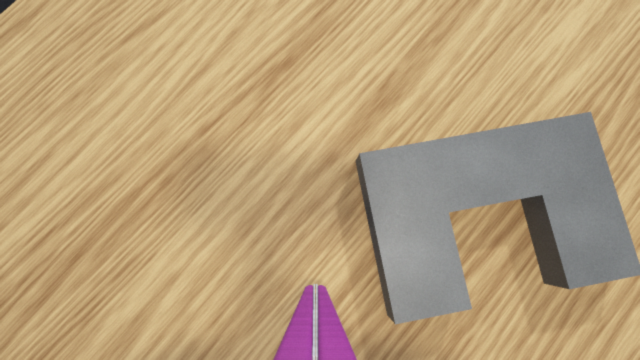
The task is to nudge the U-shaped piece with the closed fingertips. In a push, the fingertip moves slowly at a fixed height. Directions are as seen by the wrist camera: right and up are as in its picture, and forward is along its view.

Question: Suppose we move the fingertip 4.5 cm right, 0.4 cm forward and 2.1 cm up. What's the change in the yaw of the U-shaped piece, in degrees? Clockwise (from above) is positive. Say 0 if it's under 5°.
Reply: 0

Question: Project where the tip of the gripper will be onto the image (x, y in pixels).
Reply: (433, 232)

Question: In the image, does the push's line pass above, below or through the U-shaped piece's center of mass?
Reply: Through it
